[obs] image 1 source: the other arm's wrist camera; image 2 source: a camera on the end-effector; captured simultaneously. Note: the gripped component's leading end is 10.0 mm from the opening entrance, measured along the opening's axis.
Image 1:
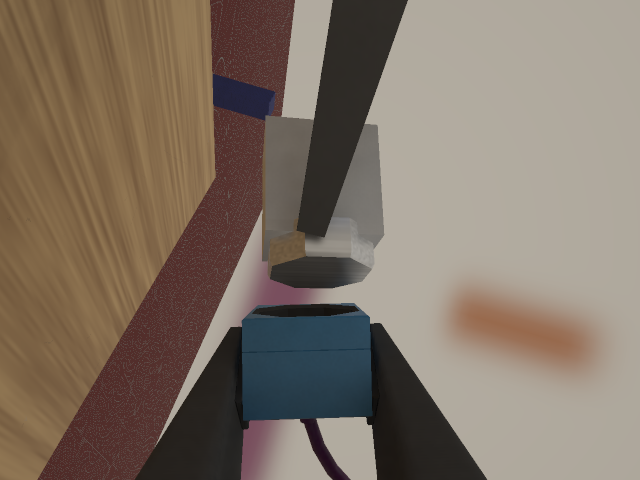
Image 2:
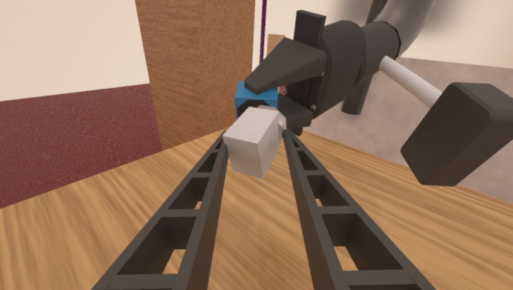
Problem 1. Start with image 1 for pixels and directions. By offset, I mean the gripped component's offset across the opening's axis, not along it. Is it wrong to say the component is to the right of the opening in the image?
No
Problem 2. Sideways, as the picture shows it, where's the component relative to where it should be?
Too far right
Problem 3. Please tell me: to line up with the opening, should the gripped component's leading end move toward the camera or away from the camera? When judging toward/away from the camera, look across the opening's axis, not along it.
Away
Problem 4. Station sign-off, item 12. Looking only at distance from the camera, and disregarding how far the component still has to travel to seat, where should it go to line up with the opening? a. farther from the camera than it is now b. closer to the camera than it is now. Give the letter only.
a
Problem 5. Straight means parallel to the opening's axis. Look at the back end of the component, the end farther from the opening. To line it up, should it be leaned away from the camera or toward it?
Toward it
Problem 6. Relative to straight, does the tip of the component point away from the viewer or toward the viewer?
toward
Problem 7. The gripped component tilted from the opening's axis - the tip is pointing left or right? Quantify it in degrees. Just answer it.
0°
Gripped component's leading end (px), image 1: [319, 274]
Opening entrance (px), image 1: [305, 309]
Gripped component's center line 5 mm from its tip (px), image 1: [319, 255]
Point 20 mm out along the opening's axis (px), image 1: [304, 236]
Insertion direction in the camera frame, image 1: [0.02, 1.00, -0.04]
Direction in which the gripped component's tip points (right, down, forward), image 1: [0.02, 0.92, -0.39]
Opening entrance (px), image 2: [255, 115]
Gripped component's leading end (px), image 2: [269, 120]
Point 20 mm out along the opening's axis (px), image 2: [253, 133]
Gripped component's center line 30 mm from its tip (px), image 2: [250, 148]
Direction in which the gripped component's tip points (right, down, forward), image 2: [0.43, -0.64, 0.63]
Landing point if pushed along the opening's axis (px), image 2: [269, 112]
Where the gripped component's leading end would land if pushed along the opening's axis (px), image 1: [320, 314]
